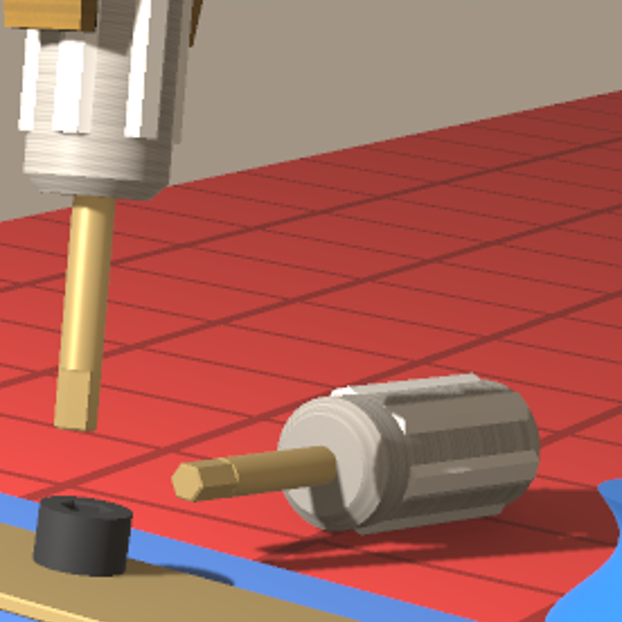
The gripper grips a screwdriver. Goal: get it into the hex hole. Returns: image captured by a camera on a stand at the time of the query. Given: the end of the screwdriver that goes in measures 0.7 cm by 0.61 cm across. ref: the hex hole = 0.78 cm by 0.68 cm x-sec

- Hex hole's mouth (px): (86, 507)
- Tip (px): (75, 430)
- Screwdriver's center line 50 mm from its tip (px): (100, 128)
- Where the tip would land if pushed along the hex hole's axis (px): (69, 471)
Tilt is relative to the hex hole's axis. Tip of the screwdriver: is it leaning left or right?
Right.
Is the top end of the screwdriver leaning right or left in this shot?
Left.
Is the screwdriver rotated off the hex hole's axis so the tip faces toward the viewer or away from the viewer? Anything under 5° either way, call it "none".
Toward
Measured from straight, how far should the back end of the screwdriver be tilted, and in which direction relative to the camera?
9°, toward the camera
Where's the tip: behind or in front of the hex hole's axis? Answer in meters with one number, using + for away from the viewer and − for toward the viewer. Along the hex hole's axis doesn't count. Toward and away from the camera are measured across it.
0.0256
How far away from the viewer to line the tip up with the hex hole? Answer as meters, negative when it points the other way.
-0.0256
